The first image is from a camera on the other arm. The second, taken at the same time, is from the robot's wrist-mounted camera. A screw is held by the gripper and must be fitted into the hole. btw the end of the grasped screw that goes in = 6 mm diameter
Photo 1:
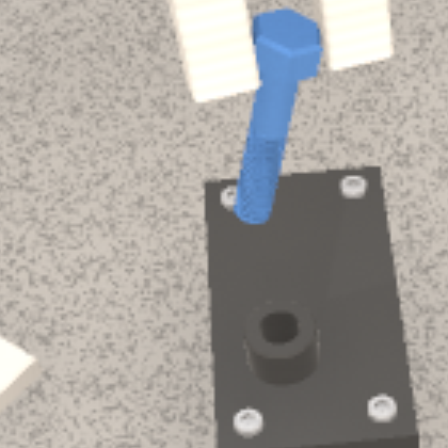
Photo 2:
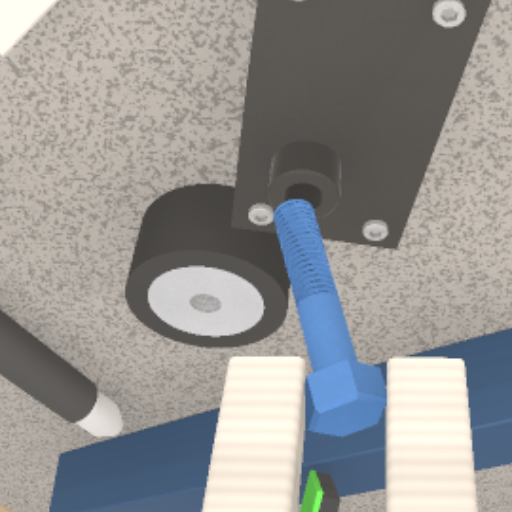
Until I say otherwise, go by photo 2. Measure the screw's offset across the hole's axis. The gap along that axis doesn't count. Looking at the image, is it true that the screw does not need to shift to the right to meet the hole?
No
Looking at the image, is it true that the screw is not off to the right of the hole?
Yes
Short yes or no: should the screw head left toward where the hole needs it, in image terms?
No
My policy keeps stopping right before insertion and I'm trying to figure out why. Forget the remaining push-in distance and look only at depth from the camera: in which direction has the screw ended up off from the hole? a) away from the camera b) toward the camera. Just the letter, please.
b
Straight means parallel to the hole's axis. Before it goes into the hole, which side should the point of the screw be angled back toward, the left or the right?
It should be angled back toward the right.
